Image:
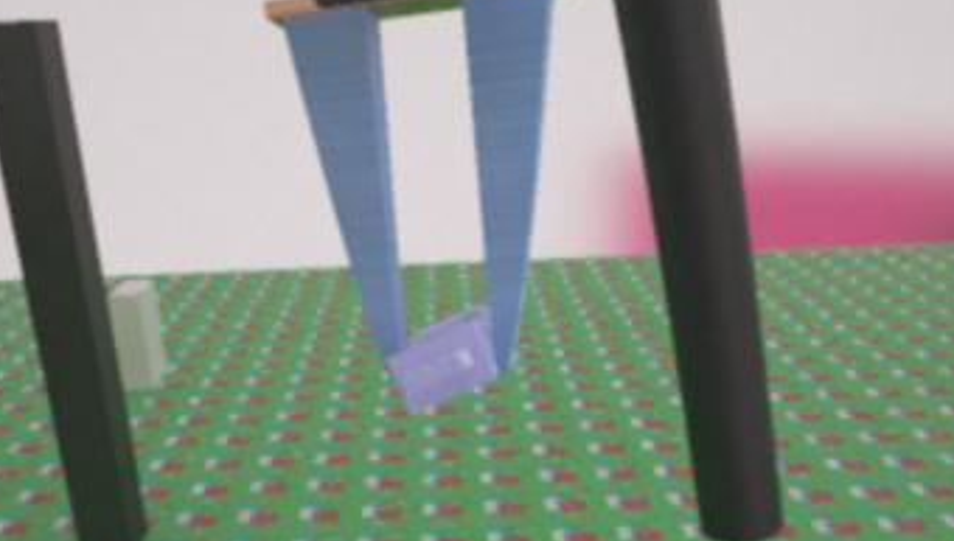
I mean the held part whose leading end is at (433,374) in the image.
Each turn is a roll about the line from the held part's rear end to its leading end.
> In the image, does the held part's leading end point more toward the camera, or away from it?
toward

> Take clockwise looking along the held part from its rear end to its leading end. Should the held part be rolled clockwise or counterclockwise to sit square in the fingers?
counterclockwise

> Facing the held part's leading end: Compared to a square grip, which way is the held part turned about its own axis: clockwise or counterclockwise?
counterclockwise

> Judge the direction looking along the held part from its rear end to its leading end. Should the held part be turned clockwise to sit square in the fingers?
no

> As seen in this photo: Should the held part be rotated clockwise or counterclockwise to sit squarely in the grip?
clockwise
